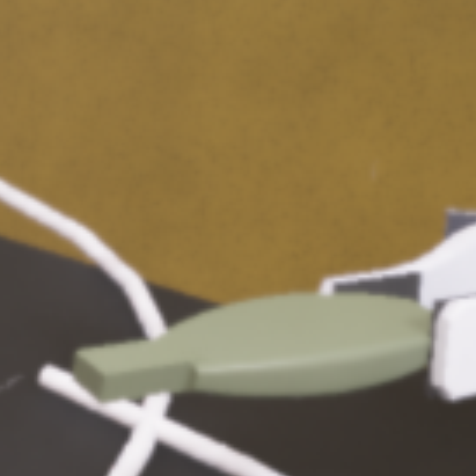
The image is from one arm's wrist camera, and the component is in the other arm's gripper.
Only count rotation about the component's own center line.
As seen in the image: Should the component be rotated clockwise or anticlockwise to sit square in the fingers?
Anticlockwise
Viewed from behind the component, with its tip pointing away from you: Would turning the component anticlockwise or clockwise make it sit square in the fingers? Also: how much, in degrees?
14 degrees clockwise
